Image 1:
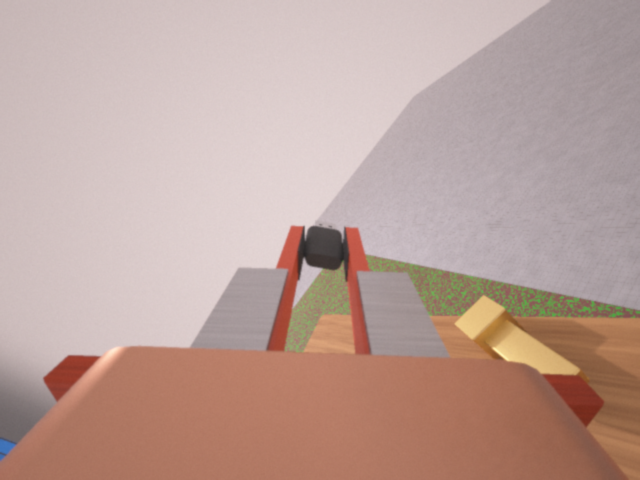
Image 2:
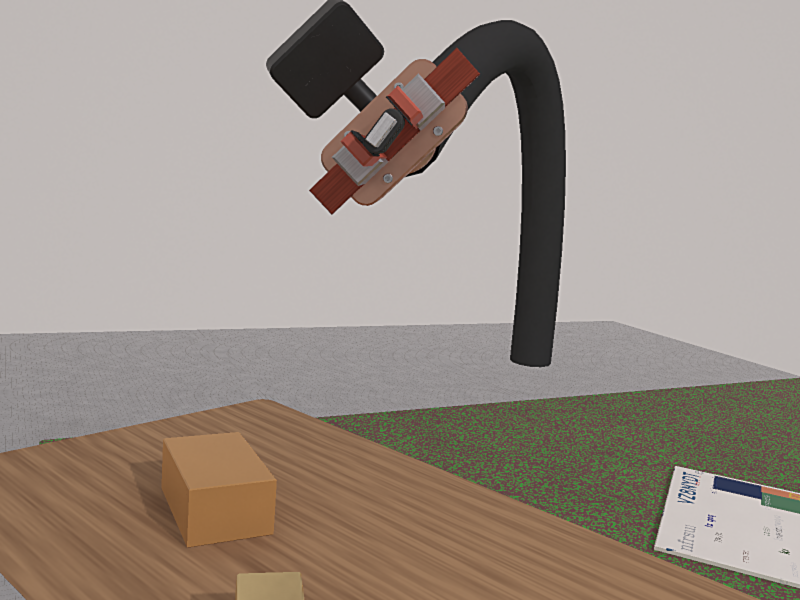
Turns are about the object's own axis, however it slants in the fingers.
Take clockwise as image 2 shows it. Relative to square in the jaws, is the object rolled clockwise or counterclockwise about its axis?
counterclockwise
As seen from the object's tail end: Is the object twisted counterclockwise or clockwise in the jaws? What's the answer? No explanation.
clockwise
